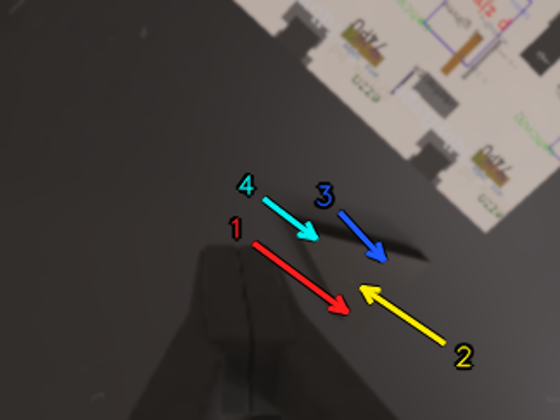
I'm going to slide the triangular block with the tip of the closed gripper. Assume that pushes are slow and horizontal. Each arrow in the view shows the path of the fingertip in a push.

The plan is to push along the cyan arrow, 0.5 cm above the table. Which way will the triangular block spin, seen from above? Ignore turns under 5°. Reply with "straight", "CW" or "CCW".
straight
